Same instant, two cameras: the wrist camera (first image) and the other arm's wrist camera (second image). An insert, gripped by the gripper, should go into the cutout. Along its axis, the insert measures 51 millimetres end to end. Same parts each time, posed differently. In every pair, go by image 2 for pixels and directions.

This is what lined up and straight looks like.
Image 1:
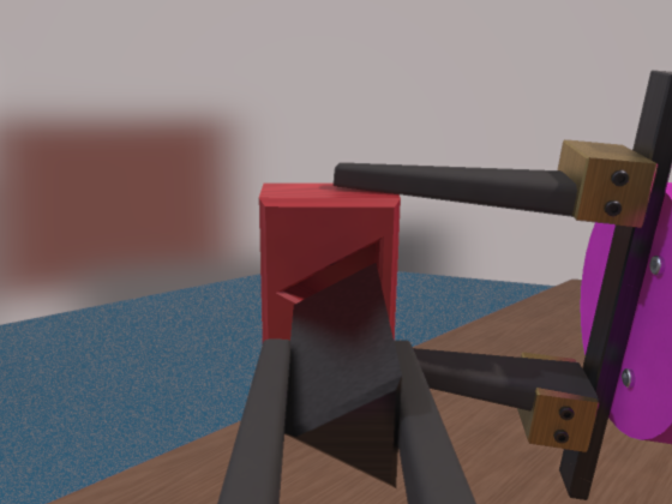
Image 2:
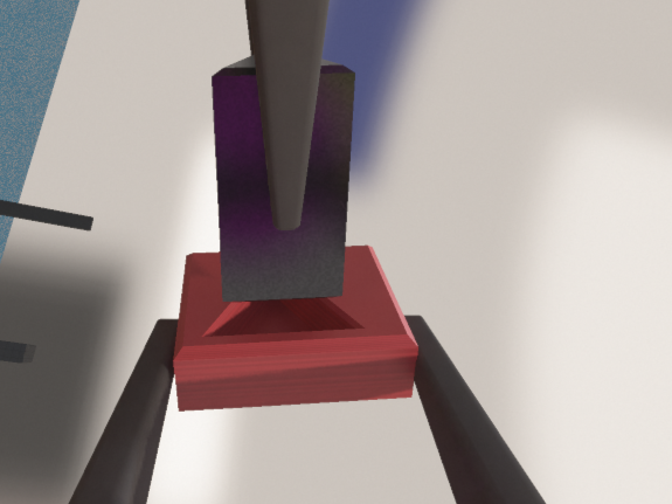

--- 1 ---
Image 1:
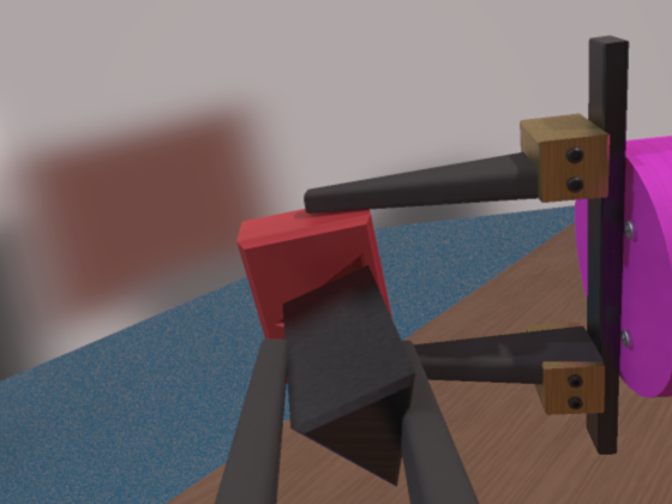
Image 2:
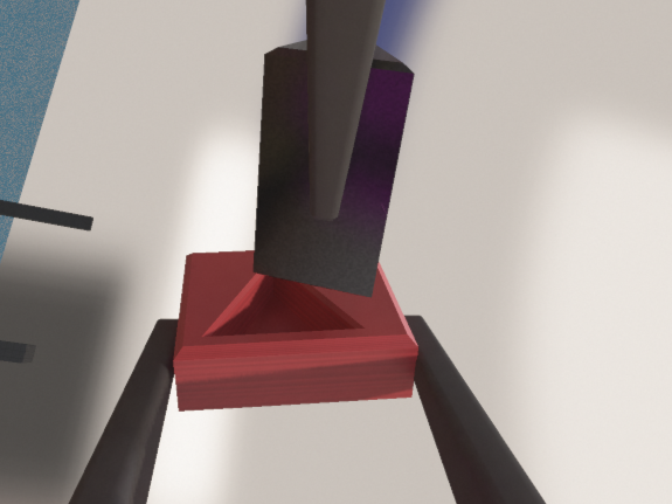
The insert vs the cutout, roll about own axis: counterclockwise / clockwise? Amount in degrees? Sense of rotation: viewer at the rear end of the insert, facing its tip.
18° clockwise

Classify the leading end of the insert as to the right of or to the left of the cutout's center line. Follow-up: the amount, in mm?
8.2 mm right

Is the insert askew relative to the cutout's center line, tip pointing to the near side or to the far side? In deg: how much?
5° to the far side

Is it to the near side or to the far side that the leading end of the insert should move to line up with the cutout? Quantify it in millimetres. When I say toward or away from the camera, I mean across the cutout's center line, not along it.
1.3 mm to the near side

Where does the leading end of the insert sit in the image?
(316, 267)

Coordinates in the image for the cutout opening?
(279, 302)
